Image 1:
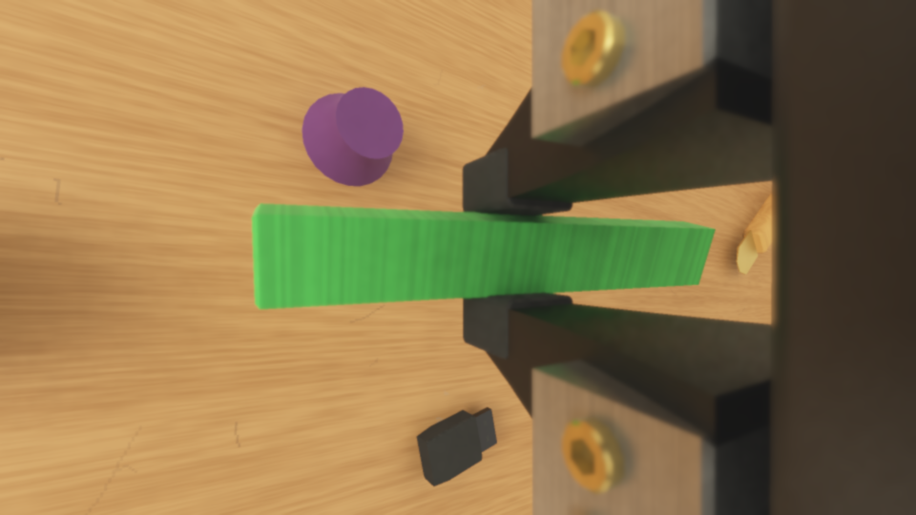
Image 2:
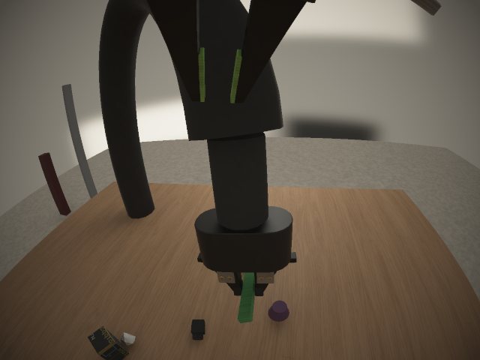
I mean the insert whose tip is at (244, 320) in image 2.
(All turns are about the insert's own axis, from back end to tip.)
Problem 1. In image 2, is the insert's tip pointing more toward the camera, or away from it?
Toward

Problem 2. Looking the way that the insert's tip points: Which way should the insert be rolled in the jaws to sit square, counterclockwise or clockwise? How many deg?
Counterclockwise, 17°

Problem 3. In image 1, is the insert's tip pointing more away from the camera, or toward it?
Away

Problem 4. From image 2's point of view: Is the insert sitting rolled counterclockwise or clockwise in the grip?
Counterclockwise
